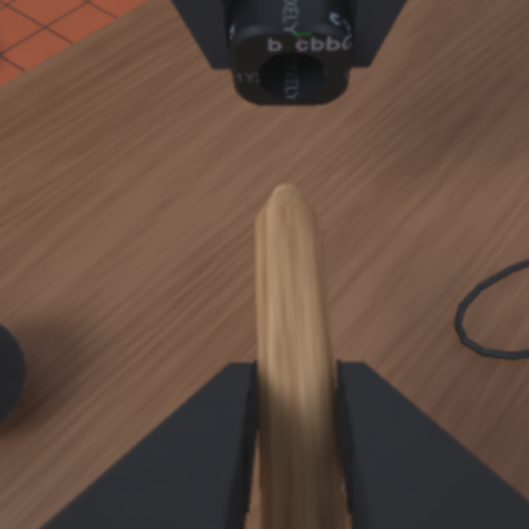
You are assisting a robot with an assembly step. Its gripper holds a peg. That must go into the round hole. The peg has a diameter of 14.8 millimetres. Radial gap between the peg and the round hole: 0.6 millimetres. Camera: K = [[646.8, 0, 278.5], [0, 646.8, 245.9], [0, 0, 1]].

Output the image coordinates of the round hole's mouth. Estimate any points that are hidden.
(292, 76)
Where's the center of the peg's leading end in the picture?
(286, 190)
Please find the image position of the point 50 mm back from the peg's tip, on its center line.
(297, 417)
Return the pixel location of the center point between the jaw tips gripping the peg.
(297, 388)
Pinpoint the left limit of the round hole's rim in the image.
(258, 76)
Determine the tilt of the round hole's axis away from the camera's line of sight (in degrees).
49 degrees
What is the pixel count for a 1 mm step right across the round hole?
4.3
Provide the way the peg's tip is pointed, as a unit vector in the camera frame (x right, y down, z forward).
[-0.04, -0.89, 0.46]
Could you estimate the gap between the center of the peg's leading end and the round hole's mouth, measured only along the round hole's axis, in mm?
27.9 mm
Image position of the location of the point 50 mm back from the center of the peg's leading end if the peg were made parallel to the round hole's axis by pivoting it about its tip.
(286, 419)
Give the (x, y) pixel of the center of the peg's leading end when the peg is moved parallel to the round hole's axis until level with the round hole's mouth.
(286, 90)
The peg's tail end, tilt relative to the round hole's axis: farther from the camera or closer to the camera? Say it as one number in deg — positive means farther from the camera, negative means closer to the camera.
-1
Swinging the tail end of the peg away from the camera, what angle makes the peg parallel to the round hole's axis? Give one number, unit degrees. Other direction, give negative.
1
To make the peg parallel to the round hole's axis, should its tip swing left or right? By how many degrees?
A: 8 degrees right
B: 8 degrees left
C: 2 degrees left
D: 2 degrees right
D
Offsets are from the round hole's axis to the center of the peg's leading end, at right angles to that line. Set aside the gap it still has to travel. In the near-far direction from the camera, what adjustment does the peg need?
Move it nearer the camera.
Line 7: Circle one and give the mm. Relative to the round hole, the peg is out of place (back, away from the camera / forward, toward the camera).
Back, away from the camera, 5.1 mm
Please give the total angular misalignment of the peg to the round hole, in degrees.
3 degrees
